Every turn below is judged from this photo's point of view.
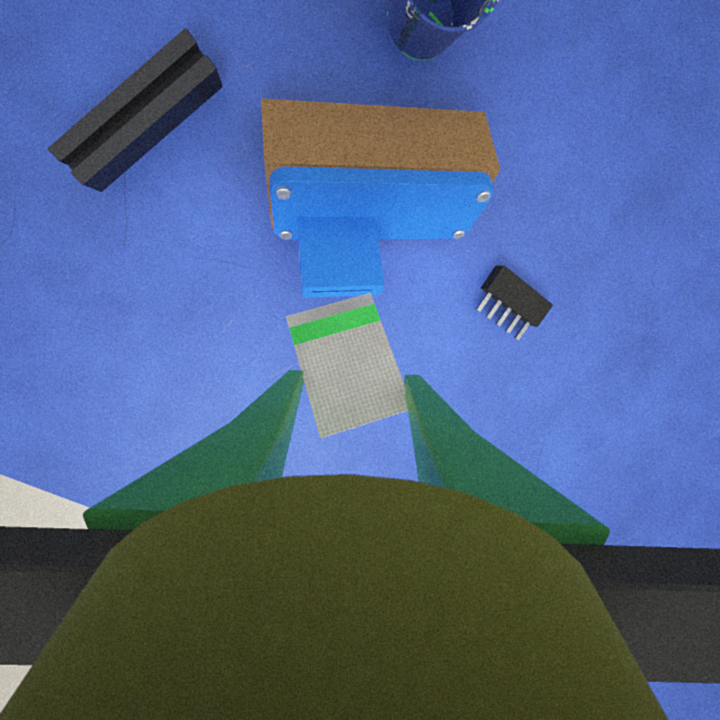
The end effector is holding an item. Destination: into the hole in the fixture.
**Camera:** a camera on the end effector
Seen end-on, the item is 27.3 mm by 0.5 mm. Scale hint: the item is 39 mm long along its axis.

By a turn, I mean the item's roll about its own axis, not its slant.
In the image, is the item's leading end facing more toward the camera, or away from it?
away
